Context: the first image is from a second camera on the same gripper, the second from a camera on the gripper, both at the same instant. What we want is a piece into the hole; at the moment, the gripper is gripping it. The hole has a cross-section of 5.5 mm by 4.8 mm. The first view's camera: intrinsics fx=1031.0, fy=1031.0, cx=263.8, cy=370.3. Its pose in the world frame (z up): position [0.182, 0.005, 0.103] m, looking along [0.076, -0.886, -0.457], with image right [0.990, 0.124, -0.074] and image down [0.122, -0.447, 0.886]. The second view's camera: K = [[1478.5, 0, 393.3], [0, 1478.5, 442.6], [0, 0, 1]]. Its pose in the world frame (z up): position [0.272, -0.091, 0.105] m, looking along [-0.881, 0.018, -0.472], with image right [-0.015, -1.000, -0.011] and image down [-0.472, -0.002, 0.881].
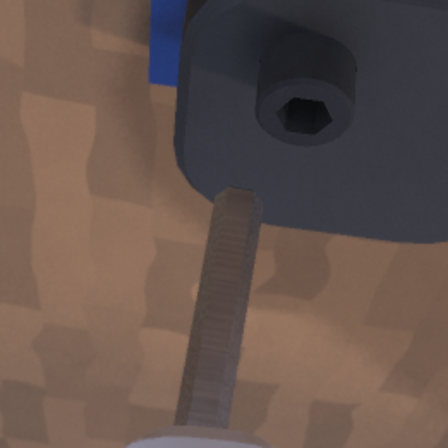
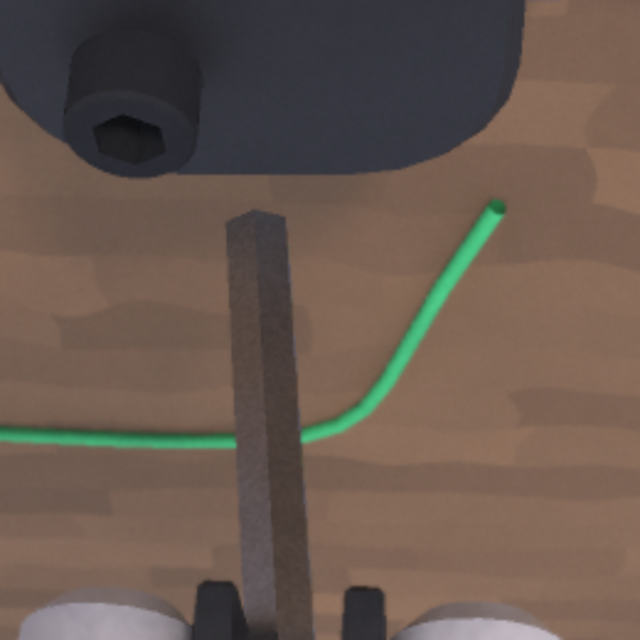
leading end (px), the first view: [240, 197]
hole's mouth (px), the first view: [304, 116]
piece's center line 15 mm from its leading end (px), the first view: [216, 333]
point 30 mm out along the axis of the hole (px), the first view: [283, 402]
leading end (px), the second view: [256, 225]
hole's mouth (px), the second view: [129, 140]
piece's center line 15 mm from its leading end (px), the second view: [267, 411]
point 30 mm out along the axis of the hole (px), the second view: [82, 526]
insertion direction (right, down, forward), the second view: [0.01, -0.88, 0.47]
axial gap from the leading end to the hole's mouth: 4 mm
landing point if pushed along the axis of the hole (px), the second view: [259, 183]
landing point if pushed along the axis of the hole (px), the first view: [243, 167]

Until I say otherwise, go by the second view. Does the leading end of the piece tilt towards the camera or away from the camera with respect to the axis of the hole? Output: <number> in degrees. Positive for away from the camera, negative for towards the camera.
-1.9

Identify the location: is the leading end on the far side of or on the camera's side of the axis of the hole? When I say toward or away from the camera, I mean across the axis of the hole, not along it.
far side

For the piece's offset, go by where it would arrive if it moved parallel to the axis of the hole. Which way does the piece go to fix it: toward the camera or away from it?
Toward the camera, 3 mm.

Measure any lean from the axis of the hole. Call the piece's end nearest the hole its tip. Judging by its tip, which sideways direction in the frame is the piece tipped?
Left
